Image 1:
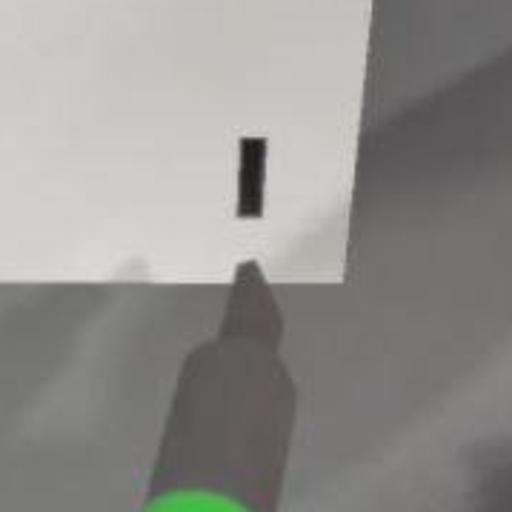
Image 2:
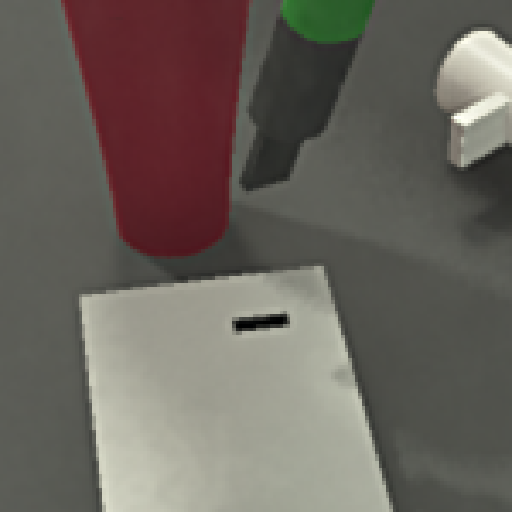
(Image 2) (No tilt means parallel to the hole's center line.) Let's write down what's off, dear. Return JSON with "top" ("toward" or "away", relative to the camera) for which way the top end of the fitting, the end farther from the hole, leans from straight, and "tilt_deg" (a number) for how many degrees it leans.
{"top": "toward", "tilt_deg": 6}

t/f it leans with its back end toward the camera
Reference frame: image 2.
true

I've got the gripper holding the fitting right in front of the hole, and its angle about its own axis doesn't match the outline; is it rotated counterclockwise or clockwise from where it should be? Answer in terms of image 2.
It's rotated 23° counterclockwise from where it should be.

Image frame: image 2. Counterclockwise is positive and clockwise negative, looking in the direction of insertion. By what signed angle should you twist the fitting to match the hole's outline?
-23°

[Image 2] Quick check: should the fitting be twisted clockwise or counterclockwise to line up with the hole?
clockwise

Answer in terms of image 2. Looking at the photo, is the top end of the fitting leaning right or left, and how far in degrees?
Right, 15°

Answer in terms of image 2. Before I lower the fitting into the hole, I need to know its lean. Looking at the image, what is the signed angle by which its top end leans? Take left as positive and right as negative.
-15°

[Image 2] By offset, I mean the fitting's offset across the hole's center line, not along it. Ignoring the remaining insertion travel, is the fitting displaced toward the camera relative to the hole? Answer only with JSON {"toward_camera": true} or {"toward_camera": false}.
{"toward_camera": false}

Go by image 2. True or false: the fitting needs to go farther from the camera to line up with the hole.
False

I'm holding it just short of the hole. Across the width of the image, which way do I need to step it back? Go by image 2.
To the left.

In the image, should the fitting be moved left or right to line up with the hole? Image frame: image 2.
Left

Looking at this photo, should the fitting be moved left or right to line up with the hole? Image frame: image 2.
It should be moved left.
